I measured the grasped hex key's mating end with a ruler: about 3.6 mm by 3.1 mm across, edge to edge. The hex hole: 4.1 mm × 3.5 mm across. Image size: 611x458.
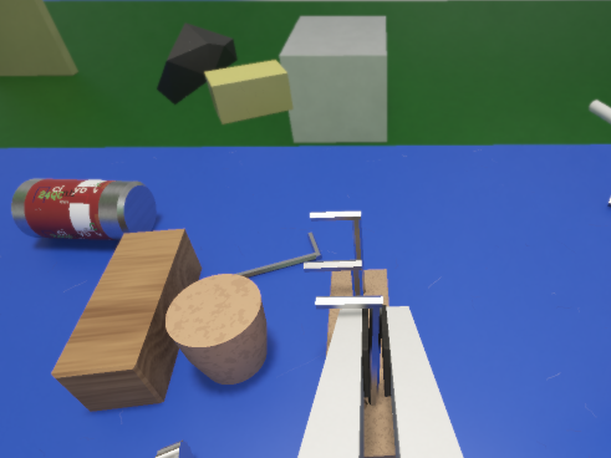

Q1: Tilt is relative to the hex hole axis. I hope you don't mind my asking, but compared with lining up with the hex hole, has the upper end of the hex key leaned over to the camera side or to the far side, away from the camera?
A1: Far side

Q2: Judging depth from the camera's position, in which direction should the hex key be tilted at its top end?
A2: Toward the camera's position

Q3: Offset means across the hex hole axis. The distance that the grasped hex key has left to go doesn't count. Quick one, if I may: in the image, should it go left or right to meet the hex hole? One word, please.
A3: left

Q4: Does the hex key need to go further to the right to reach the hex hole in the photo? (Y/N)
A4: N

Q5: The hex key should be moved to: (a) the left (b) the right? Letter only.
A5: a

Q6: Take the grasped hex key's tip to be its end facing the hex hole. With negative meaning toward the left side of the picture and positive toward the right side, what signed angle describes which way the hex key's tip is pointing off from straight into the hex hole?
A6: -3°

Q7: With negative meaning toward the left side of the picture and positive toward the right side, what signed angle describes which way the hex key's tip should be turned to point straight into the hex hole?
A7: +3°

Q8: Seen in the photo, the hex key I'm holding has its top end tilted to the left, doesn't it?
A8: No
